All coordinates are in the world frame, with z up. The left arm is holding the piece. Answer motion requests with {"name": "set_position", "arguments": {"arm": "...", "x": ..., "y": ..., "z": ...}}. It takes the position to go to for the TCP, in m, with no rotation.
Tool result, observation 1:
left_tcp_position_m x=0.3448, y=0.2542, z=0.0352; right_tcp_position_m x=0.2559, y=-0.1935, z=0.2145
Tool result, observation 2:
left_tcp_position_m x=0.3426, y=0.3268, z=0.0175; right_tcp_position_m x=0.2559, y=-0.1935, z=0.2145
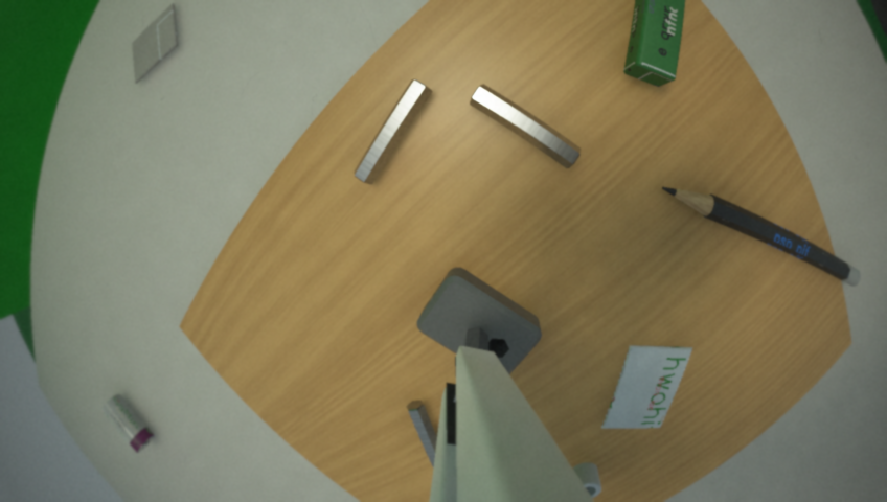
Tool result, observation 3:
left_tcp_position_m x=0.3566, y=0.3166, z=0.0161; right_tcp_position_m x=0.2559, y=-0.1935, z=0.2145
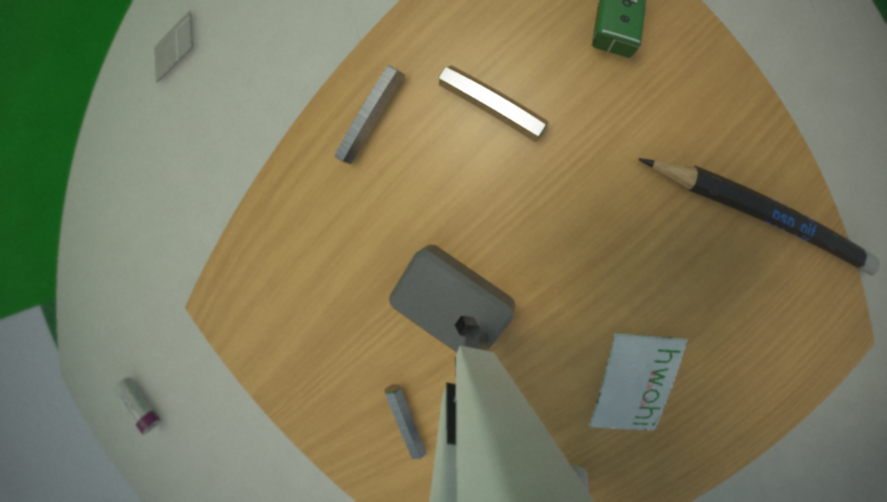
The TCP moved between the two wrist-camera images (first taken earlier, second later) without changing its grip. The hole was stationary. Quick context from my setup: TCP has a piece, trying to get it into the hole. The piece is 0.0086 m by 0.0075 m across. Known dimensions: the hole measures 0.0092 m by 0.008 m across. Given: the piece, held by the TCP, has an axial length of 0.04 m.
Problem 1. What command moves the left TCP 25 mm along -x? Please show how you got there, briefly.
Now at x=0.3566, y=0.3166, z=0.0161
Move by x=-0.0250, y=0.0000, z=0.0000
x: 0.3566 - 0.0250 = 0.3316
y: 0.3166 + 0.0000 = 0.3166
z: 0.0161 + 0.0000 = 0.0161
So: {"name": "set_position", "arguments": {"arm": "left", "x": 0.3316, "y": 0.3166, "z": 0.0161}}
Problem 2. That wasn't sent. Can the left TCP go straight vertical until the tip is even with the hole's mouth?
{"name": "set_position", "arguments": {"arm": "left", "x": 0.3566, "y": 0.3166, "z": 0.0138}}
